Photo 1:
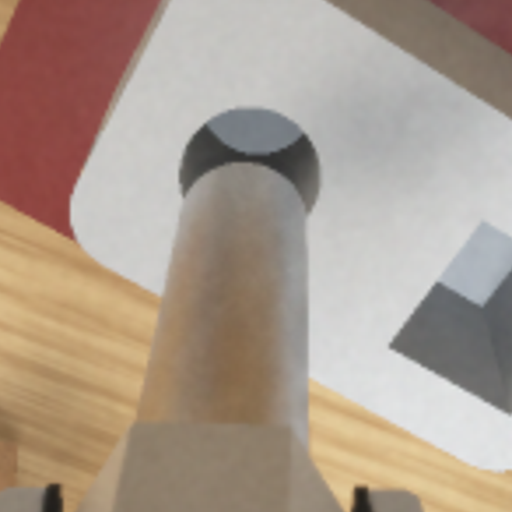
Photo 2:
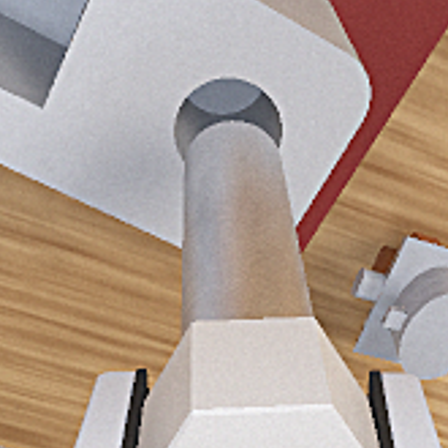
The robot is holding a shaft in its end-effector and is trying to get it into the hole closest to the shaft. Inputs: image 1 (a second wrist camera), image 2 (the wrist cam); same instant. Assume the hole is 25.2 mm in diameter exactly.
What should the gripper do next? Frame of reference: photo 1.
It's lined up and straight, so push it straight in.
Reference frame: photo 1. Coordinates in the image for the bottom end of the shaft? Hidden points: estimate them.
[243, 221]
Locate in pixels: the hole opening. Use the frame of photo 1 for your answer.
[249, 178]
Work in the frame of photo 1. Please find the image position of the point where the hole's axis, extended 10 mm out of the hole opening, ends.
[247, 200]
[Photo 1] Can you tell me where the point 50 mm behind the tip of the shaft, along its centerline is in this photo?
[227, 374]
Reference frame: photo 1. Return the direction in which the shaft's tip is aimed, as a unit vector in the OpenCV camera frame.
[0.07, -0.59, 0.80]
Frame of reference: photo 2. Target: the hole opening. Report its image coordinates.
[228, 132]
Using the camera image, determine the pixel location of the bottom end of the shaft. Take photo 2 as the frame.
[232, 165]
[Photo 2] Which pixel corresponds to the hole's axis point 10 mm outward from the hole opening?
[229, 149]
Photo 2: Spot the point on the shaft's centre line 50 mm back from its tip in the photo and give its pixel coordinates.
[243, 282]
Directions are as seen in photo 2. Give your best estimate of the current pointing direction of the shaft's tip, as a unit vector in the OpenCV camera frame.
[-0.06, -0.59, 0.80]
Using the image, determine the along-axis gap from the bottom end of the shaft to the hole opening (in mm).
19.0 mm
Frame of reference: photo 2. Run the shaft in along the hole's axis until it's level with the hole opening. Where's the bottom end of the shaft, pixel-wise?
[229, 133]
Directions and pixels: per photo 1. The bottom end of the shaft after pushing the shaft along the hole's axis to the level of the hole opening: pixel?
[247, 178]
